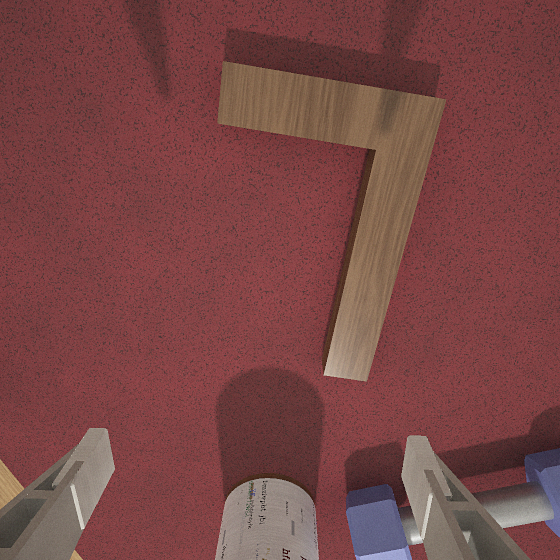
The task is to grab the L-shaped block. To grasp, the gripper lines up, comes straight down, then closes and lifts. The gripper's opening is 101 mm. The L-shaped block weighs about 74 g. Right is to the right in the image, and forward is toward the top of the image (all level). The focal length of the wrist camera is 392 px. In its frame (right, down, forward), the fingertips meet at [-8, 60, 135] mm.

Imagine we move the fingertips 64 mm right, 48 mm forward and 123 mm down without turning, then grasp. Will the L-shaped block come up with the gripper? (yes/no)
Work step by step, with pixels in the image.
Open fingertips: [294, 229] and [467, 232]
Their height above the table: 5 mm
Way in: clear.
The fingers overlap it by 12 mm from their tips.
Width at the pads: 30 mm
Once gripped, the pads press on it about 5° from head-on.
Weight: about 74 g
Center of mass: [351, 207], 21 mm horizontally from the middle of where it's gripped
The pads can hold that.
Answer: yes
